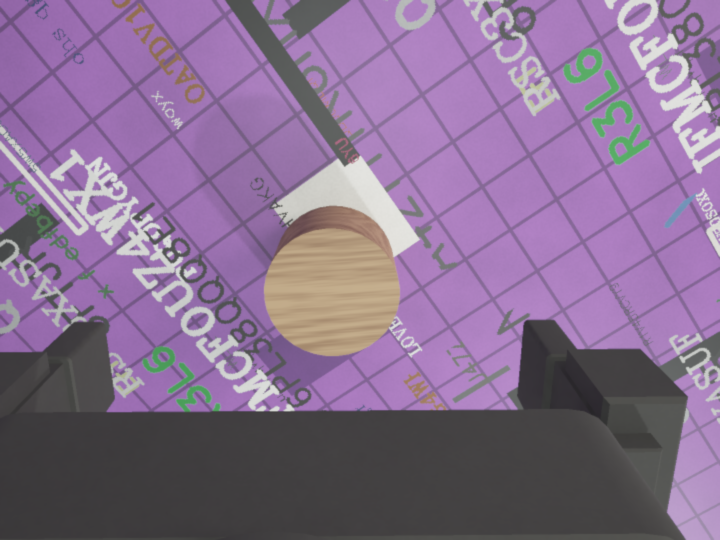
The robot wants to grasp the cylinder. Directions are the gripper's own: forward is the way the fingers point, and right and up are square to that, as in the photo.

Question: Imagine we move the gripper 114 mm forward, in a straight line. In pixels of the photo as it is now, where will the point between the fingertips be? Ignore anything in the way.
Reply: [330, 244]

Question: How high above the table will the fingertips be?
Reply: -24 mm

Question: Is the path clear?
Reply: No.

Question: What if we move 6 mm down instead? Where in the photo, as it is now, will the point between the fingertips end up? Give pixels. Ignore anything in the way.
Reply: [316, 380]

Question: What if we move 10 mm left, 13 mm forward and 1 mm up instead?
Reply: [282, 337]

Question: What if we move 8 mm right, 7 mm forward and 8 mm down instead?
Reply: [347, 374]

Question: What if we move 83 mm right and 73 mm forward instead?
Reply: [544, 273]

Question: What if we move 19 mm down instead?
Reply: [317, 422]
